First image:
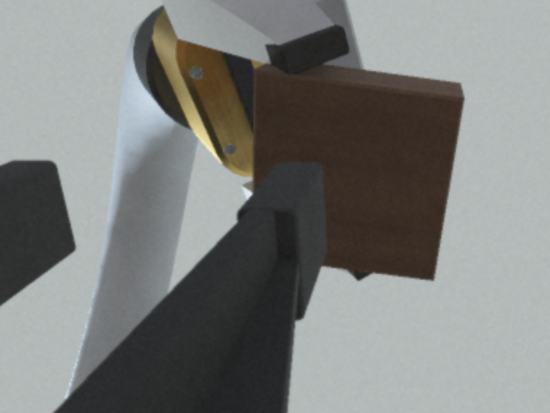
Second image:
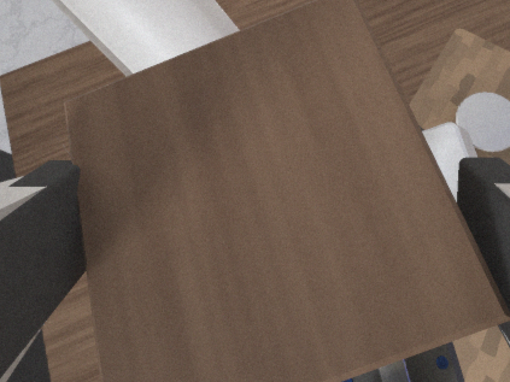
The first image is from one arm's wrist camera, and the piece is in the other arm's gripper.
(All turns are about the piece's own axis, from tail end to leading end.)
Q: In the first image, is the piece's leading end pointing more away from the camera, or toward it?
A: toward

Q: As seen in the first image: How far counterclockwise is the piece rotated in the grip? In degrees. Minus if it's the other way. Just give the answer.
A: -19
